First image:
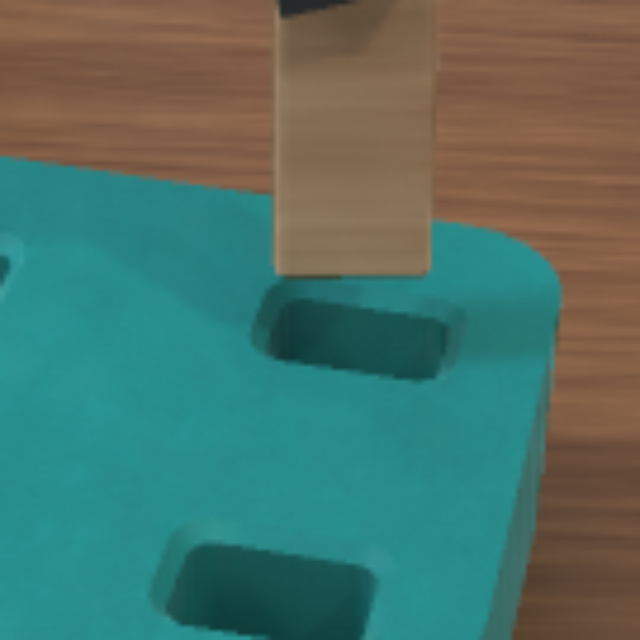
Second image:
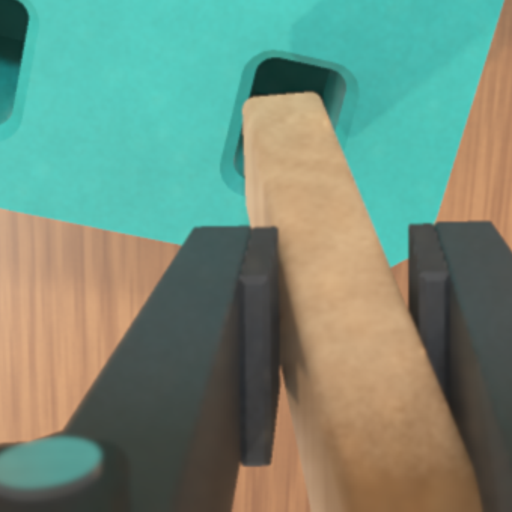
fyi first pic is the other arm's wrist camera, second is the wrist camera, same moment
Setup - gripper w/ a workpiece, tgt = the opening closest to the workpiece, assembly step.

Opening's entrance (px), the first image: (359, 327)
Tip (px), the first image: (350, 261)
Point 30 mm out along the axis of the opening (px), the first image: (375, 45)
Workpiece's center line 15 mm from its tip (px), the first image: (353, 107)
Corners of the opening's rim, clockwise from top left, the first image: (285, 282), (455, 308), (436, 374), (260, 347)
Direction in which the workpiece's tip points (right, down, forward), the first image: [-0.04, 0.87, 0.48]
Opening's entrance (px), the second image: (289, 130)
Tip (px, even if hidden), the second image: (283, 151)
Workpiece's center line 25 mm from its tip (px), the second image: (318, 270)
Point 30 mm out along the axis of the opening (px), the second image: (277, 271)
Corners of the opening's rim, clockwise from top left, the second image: (258, 57), (351, 78), (317, 200), (228, 181)
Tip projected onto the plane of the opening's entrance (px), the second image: (285, 121)
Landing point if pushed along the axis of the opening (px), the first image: (346, 330)
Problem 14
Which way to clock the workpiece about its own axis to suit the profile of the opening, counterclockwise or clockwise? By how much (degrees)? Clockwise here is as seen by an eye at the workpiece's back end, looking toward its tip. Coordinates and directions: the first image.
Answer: 14.5° clockwise
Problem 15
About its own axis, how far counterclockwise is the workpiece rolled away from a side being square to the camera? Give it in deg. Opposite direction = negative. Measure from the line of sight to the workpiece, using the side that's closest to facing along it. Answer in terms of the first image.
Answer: 4.2
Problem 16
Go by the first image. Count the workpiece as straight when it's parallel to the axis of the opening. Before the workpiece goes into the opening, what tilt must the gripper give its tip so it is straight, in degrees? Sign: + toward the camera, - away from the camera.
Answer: -9.8°
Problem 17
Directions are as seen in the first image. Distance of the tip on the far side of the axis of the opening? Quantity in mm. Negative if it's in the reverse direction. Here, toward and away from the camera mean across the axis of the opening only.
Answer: -0.5
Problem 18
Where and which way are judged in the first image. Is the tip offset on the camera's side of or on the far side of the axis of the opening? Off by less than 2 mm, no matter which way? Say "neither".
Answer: neither
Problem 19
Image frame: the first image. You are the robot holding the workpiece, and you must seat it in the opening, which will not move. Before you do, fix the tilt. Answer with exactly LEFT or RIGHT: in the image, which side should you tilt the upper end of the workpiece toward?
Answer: RIGHT
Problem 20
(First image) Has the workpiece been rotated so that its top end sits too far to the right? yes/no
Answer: no
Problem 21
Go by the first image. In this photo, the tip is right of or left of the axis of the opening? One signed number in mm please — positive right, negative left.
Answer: -1.2
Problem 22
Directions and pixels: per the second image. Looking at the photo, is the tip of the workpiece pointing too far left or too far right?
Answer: It's pointing too far left.
